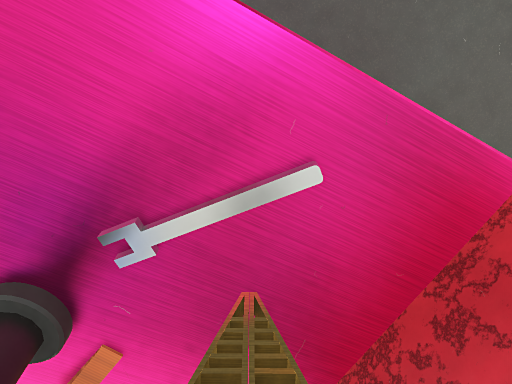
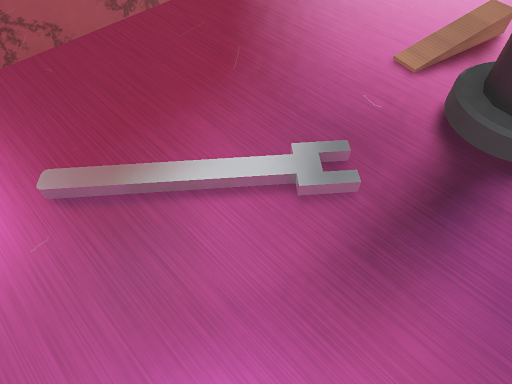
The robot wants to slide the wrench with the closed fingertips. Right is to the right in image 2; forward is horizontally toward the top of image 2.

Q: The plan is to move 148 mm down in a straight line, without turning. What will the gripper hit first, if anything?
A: Nothing
